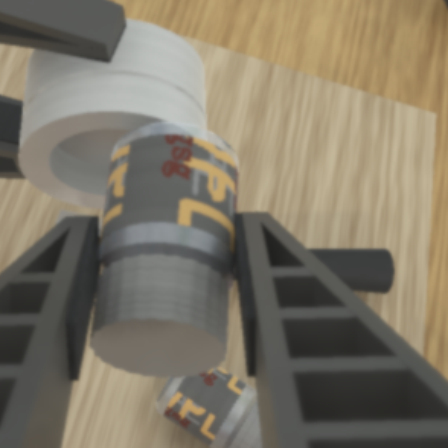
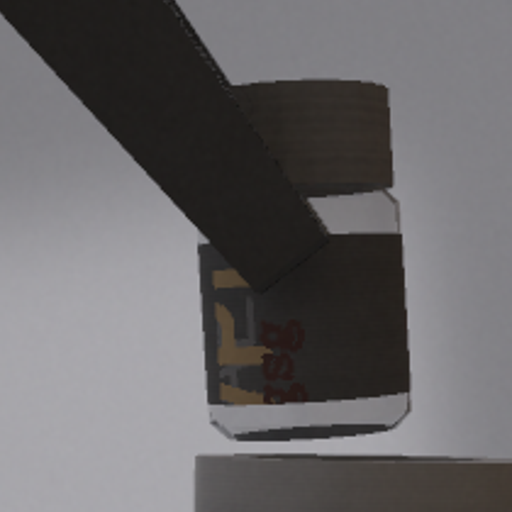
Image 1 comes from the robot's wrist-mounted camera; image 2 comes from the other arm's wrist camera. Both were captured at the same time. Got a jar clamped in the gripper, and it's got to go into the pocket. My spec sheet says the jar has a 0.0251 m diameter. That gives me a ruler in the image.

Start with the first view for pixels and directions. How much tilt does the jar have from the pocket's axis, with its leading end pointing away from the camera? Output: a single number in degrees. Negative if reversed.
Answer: 4
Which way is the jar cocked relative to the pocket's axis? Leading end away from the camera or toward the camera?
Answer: Away
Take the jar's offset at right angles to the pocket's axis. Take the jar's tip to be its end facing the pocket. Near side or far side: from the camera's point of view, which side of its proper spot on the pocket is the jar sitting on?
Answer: Near side
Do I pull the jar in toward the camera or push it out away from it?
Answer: Push it out away from the camera, 8.6 mm.
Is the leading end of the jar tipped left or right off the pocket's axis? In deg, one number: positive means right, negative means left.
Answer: 5
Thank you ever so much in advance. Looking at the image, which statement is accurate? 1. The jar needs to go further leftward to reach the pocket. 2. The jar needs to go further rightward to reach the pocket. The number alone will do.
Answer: 1
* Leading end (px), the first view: (175, 154)
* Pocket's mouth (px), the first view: (113, 164)
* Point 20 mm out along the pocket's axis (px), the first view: (110, 251)
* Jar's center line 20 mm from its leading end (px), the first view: (167, 240)
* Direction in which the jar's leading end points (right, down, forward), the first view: [0.07, -0.79, 0.62]
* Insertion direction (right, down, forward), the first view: [-0.02, -0.83, 0.56]
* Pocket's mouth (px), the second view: (365, 458)
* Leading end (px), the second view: (312, 432)
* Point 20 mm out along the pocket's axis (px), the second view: (368, 285)
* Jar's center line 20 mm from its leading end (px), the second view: (302, 271)
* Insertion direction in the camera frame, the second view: [-0.02, 1.00, -0.04]
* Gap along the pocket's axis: 2.8 mm
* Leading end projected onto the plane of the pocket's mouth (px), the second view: (311, 454)
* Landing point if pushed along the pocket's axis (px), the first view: (175, 142)
